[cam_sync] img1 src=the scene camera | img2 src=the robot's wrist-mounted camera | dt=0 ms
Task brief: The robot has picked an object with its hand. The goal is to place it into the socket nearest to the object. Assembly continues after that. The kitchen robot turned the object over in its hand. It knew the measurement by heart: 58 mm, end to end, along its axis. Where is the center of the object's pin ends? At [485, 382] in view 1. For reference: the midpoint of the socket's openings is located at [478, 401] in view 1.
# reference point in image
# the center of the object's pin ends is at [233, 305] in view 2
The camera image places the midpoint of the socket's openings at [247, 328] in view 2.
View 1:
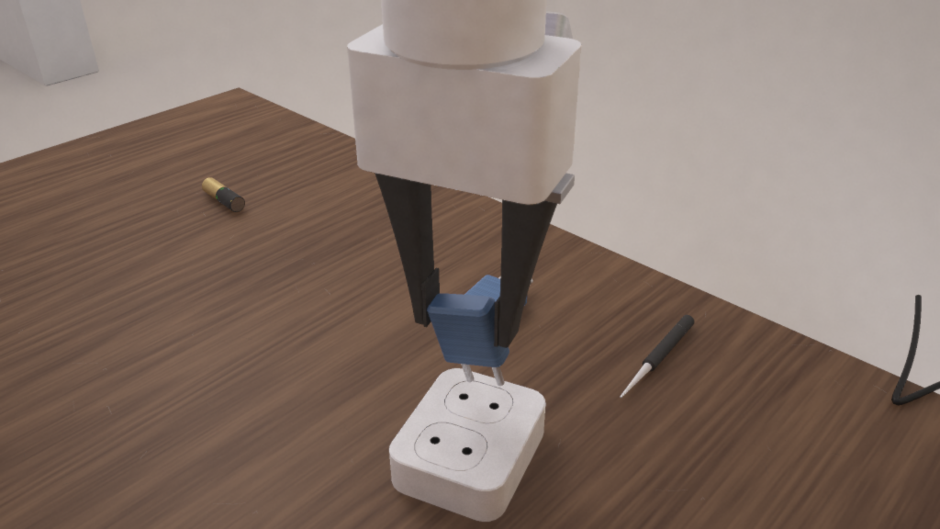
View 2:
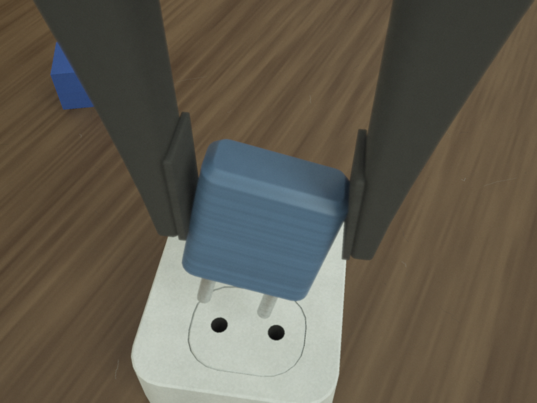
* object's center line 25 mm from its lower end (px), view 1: [474, 348]
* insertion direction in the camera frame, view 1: [0.00, 0.83, 0.56]
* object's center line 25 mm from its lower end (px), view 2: [250, 256]
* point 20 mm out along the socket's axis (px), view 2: [245, 297]
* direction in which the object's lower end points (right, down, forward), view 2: [-0.23, 0.68, 0.69]
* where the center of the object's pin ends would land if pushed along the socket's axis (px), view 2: [235, 329]
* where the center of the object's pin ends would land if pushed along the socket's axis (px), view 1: [485, 402]

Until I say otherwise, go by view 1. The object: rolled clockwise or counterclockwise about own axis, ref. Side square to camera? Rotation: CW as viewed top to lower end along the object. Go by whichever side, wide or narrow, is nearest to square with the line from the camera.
clockwise

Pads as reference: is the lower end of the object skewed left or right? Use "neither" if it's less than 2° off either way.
right

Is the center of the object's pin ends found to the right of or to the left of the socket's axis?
right

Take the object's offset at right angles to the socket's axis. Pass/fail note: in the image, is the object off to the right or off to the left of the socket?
Off to the right

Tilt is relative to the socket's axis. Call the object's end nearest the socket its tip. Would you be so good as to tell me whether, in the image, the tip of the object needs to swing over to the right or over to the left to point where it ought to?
It needs to swing 14° over to the left.

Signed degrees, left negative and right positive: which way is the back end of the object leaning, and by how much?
-14°

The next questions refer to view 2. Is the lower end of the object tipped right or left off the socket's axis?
left

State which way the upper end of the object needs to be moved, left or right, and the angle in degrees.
Left, 14 degrees

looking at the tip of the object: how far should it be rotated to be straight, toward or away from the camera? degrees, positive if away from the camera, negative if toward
+3°

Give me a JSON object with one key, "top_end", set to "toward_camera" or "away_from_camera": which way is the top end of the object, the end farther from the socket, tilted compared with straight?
{"top_end": "away_from_camera"}
